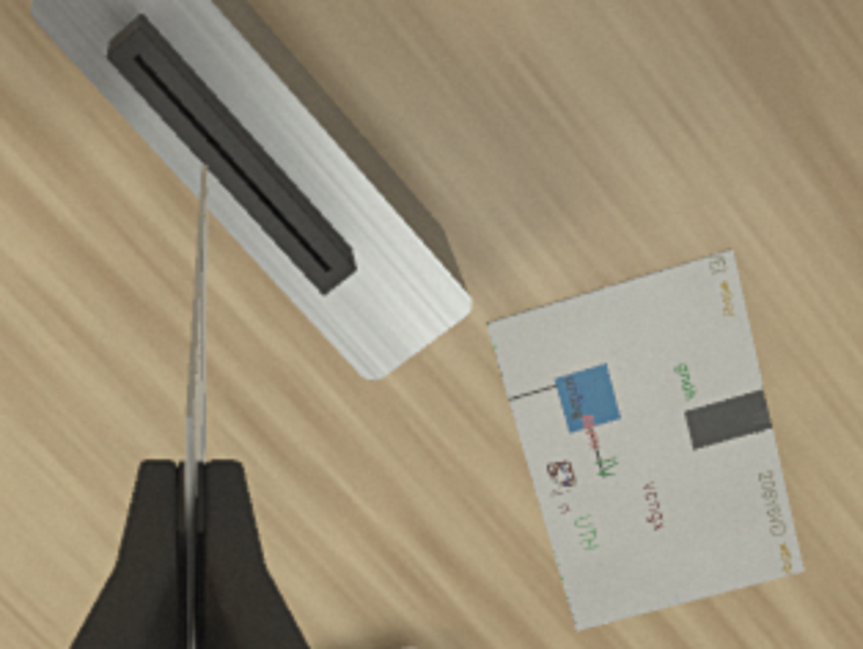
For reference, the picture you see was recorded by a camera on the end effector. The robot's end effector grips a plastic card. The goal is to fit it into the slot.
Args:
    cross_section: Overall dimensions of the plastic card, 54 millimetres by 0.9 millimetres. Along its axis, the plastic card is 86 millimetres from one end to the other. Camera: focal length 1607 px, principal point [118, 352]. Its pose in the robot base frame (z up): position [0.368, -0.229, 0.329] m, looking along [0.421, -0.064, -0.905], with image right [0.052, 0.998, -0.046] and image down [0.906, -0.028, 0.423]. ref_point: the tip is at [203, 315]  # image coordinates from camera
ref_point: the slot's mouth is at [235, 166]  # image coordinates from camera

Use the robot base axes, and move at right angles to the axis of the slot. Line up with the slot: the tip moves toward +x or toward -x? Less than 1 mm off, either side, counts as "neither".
-x

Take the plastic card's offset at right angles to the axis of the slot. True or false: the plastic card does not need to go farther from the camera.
True

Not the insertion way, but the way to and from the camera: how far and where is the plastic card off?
15.7 mm too far from the camera

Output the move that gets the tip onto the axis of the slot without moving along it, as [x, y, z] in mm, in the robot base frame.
[-15.7, 6.2, 0.0]

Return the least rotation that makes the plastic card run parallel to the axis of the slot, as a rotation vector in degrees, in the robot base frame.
[-1, -1, 0]

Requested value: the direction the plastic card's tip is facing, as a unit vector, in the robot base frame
[-0.02, 0.02, -1.00]

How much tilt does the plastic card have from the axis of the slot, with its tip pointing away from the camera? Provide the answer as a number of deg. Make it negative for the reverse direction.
-0.9

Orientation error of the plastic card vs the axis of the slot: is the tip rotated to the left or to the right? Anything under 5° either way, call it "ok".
ok

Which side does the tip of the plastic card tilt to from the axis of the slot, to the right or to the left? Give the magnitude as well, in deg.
Right, 1.3°

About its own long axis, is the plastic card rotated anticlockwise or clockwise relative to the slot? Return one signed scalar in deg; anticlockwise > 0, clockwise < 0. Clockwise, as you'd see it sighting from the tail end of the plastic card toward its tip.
-41.1

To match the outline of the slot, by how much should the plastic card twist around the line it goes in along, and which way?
Anticlockwise, 41.1°.
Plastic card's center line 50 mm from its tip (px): [196, 464]
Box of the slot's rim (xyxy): [136, 57, 329, 269]
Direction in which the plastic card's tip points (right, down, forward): [0.07, -0.44, 0.90]
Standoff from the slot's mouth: 31.3 mm
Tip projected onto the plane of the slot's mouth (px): [203, 248]
